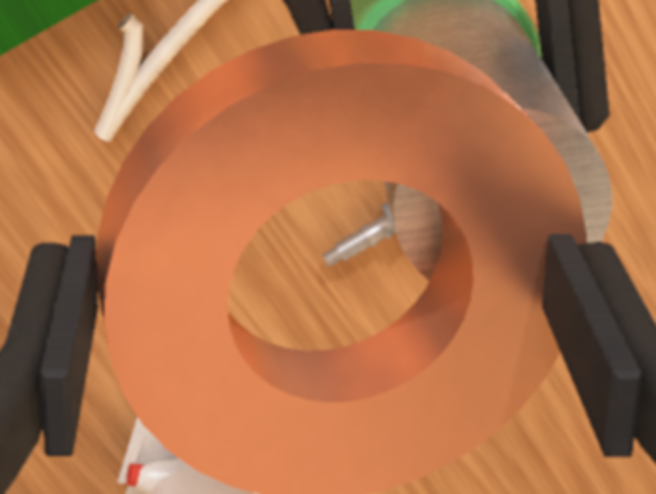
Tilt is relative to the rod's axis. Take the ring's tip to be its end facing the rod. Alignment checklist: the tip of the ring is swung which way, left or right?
left
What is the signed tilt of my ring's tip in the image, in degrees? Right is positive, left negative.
-10°
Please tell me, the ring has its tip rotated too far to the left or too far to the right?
Too far to the left.
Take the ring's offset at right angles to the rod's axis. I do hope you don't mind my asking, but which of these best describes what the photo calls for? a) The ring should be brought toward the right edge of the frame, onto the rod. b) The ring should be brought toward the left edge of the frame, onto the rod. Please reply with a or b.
a
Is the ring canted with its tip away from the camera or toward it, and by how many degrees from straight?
Tip toward the camera, 3°
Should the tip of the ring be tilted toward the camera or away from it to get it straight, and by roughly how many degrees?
Away from the camera, 3°
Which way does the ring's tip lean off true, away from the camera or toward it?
Toward
